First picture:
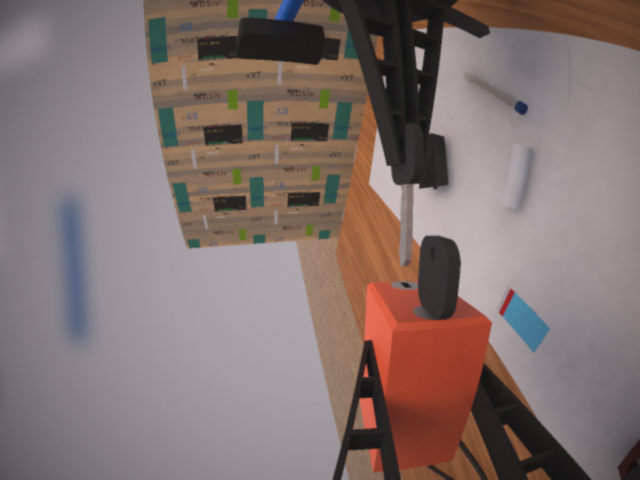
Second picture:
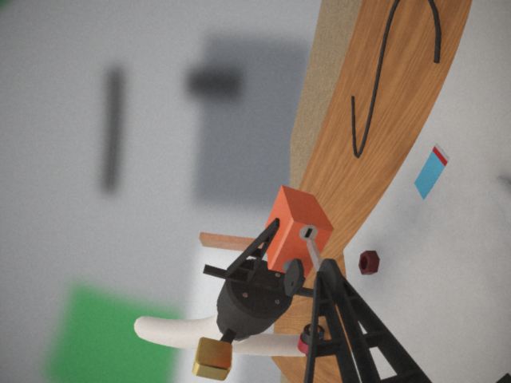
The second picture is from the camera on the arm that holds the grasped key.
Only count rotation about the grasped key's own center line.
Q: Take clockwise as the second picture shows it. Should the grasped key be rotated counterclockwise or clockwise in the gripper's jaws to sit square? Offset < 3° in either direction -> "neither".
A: counterclockwise
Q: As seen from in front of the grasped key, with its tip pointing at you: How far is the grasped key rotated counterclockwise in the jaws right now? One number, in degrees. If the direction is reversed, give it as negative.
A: 10
